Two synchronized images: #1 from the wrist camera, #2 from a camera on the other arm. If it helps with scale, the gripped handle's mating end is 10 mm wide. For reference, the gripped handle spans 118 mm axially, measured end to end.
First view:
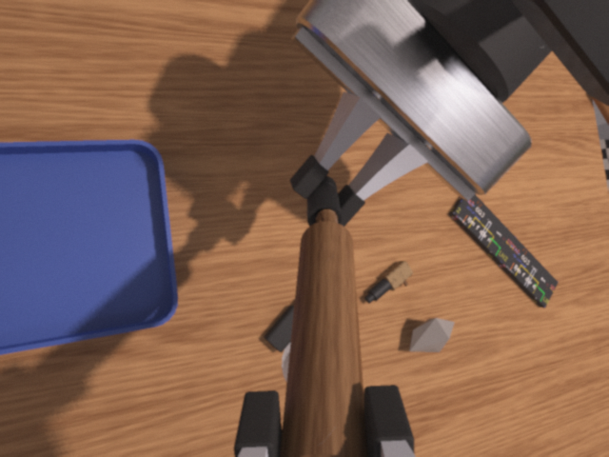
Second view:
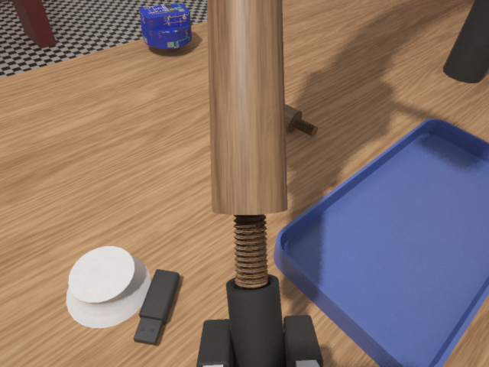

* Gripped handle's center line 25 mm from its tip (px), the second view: [249, 197]
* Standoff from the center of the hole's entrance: 0.5 mm
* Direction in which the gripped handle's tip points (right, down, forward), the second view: [0.03, 1.00, 0.04]
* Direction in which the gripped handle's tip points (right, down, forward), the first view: [0.04, -0.51, 0.86]
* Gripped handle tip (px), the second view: [251, 282]
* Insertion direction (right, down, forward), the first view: [-0.02, -0.54, 0.84]
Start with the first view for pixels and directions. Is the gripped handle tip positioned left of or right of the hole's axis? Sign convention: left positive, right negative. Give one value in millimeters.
-1.3
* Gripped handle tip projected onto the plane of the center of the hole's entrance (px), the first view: [326, 217]
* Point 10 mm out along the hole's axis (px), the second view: [249, 249]
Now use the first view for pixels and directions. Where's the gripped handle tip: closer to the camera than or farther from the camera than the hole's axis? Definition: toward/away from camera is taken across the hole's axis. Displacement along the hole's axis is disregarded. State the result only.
Closer
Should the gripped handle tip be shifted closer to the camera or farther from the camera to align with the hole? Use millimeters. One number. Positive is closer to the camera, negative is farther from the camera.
-1.0
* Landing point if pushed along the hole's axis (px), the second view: [251, 284]
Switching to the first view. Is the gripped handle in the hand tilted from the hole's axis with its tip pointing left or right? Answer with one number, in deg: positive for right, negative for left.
3
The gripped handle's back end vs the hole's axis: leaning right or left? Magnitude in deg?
3 degrees left
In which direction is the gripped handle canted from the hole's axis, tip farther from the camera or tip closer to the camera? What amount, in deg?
2 degrees farther
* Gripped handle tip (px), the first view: [327, 218]
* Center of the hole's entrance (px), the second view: [252, 282]
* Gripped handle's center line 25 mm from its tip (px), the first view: [326, 248]
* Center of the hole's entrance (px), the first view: [324, 219]
